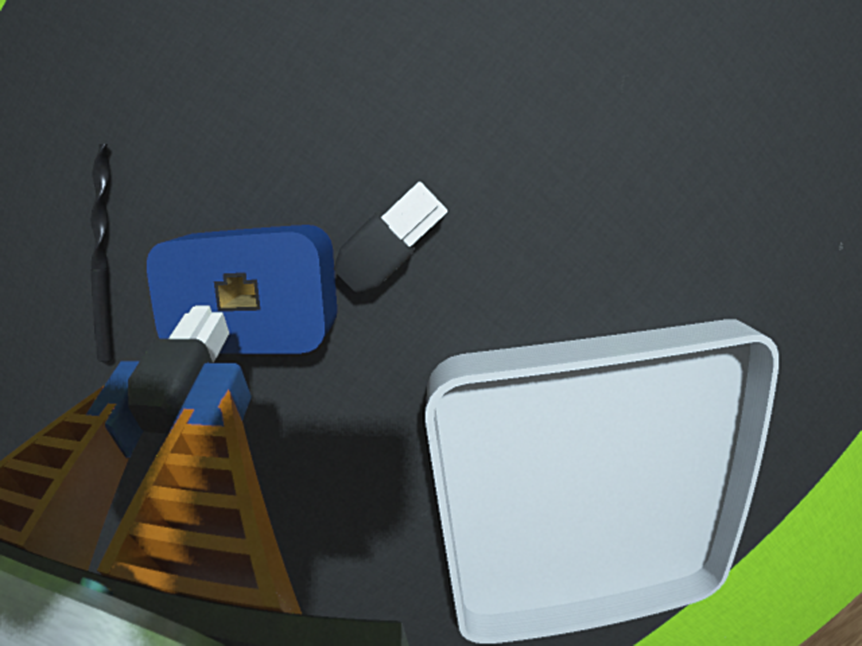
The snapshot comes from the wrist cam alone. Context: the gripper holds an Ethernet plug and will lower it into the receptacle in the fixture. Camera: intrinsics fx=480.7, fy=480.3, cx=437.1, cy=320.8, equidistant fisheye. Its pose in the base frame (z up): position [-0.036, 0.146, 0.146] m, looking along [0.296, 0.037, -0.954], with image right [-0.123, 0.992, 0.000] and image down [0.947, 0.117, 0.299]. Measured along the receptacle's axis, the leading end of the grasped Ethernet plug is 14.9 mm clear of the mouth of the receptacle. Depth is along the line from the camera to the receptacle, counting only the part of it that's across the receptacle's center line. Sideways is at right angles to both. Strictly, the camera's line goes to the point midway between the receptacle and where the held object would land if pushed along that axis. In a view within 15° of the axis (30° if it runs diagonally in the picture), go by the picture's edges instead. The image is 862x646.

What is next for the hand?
Tilt the Ethernet plug's back end 16 degrees toward the top of the picture and 10 degrees nearer to the camera, pivoting on its tip. Shift the Ethernet plug 2 mm toward the top of the picture and 4 mm nearer to the camera. Then guide it straight in.

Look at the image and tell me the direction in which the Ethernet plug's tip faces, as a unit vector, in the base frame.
[-0.32, -0.03, -0.95]

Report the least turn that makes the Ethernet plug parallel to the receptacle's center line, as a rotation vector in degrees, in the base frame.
[2, -19, 0]

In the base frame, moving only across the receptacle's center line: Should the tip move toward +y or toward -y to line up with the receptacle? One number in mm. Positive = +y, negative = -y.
+3

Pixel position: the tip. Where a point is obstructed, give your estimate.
[207, 322]

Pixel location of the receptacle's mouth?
[236, 295]

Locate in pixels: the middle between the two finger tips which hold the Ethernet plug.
[182, 379]

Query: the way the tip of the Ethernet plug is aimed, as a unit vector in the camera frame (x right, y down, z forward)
[0.01, -0.59, 0.81]

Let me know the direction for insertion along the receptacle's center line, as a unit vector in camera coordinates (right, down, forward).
[0.00, -0.30, 0.95]

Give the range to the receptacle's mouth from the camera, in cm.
14.4 cm

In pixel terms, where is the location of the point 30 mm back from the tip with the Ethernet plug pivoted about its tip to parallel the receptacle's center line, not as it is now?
[150, 364]

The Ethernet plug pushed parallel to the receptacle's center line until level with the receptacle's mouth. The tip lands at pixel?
[229, 307]
